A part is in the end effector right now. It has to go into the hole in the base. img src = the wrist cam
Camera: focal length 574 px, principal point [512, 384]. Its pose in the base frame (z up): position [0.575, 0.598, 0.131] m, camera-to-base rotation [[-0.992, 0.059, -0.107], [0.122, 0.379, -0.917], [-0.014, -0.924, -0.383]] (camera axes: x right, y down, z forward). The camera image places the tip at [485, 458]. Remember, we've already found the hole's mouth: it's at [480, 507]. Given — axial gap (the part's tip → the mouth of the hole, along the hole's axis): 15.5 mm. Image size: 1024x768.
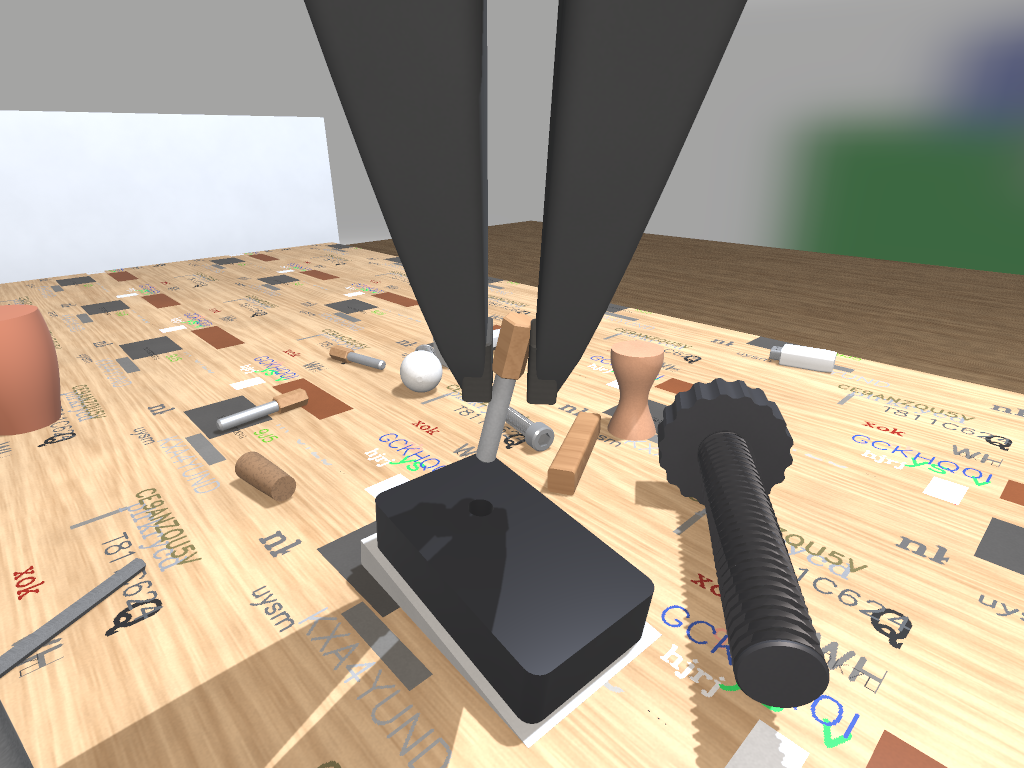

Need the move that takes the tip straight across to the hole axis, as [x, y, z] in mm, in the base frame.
[1.0, 4.5, -0.4]
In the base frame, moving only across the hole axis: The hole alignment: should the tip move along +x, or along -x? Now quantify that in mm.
+x, 1.0 mm
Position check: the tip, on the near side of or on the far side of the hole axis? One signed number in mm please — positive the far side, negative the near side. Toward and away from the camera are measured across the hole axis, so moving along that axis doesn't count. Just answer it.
4.6
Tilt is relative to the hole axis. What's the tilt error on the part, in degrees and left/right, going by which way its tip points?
9° left
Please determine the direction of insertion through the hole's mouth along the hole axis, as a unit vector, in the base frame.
[0.07, -0.11, -0.99]
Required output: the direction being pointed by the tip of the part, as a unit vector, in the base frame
[0.22, -0.13, -0.97]
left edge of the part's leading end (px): [478, 457]
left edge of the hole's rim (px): [467, 507]
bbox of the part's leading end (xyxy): [478, 455, 491, 462]
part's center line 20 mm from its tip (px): [498, 404]
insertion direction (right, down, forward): [-0.07, 0.88, 0.48]
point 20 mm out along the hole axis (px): [483, 455]
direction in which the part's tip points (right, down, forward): [-0.22, 0.86, 0.47]
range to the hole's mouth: 18.5 cm
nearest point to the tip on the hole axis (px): [483, 467]
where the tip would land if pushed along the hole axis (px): [482, 498]
